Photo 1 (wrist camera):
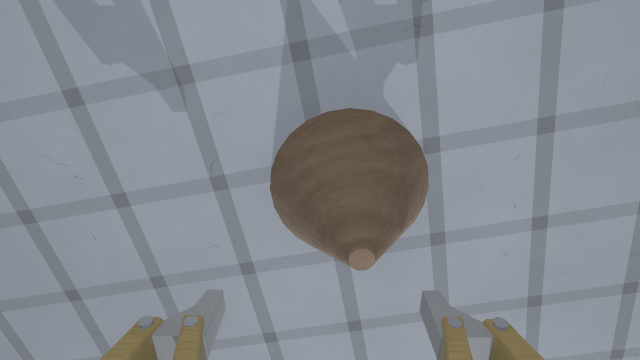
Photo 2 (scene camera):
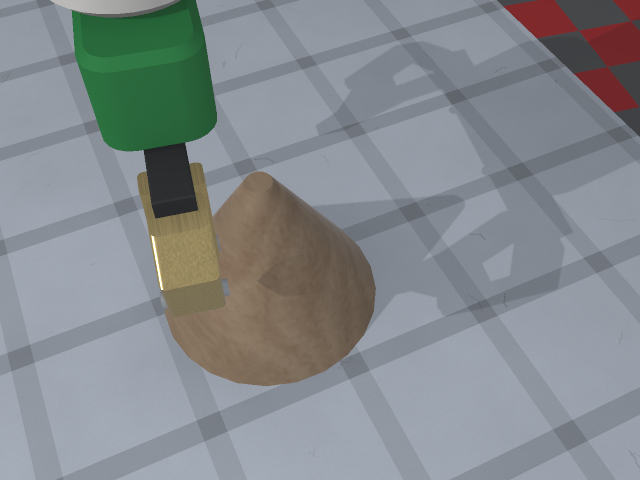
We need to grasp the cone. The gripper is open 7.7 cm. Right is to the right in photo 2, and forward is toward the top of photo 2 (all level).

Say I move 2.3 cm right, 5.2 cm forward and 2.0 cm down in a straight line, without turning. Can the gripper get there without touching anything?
No.
